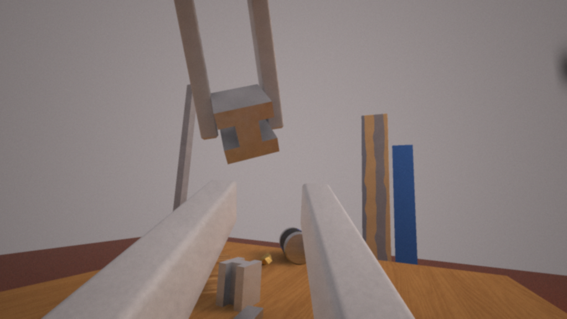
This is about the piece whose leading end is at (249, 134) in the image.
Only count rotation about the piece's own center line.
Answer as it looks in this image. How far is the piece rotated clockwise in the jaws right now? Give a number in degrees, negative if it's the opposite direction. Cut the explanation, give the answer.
-4.8
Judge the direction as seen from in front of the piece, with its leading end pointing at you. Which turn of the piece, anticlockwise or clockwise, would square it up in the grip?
clockwise
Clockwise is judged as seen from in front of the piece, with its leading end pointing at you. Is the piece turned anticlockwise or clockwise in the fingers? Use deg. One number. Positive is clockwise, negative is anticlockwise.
-4.8
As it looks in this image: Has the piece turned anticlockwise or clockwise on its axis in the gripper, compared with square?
anticlockwise
